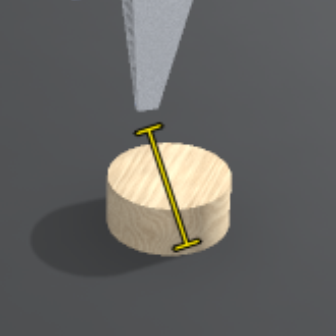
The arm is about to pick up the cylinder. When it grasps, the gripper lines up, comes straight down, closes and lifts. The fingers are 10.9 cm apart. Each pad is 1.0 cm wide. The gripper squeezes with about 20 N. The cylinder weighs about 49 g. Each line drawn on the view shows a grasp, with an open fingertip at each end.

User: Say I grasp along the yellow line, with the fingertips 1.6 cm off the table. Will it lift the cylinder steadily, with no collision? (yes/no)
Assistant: yes
